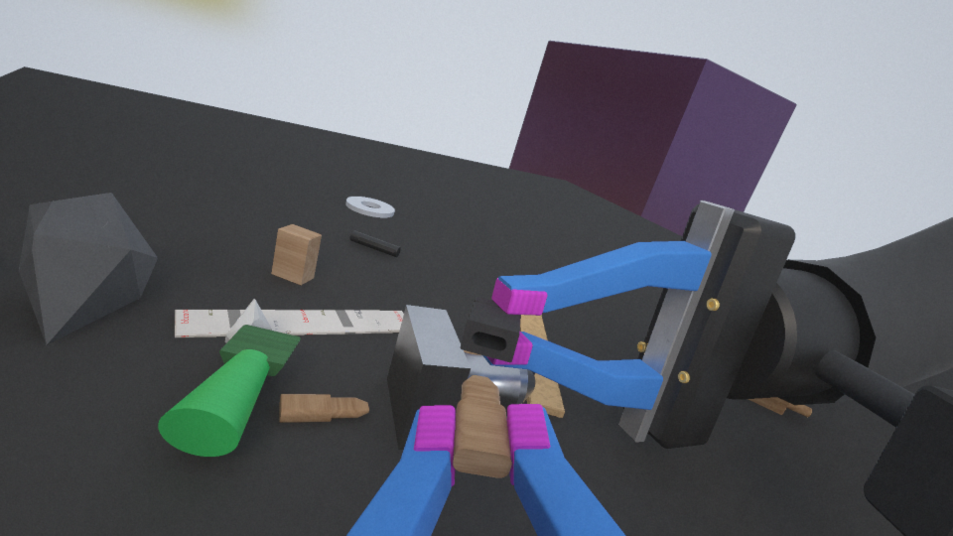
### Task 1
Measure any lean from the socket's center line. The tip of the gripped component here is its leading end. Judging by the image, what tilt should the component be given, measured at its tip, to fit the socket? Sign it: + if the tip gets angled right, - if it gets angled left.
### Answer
8°

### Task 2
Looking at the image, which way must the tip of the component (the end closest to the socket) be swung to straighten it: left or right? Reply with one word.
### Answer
right

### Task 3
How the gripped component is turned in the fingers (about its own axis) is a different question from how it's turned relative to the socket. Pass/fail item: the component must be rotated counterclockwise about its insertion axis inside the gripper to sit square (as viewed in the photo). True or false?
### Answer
True

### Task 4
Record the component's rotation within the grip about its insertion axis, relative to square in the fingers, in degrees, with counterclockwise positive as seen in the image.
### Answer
-12°

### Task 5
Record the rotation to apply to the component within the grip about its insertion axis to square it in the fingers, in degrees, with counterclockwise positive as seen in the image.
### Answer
+12°

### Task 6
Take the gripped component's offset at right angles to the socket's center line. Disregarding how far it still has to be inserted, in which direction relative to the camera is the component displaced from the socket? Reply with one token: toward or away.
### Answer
away
